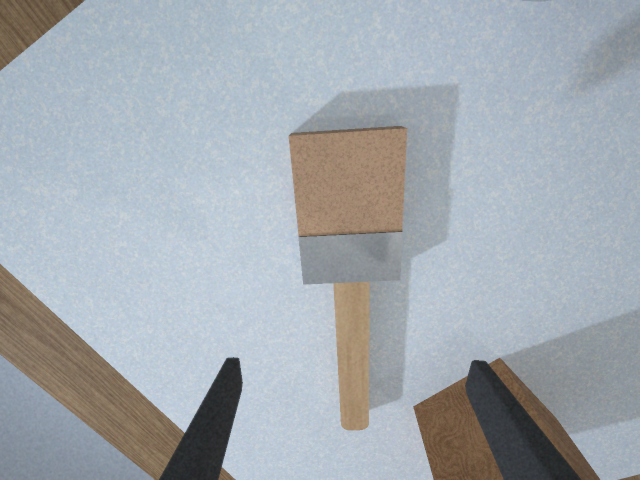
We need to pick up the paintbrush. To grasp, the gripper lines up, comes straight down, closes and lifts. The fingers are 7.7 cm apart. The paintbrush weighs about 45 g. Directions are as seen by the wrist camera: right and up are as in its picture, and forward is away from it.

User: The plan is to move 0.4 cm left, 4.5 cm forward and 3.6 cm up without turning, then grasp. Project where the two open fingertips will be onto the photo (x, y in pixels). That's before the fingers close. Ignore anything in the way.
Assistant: [257, 258] and [416, 259]

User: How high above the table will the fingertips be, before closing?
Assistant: 1.2 cm

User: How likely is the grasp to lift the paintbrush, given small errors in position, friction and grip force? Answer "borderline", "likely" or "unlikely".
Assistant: borderline
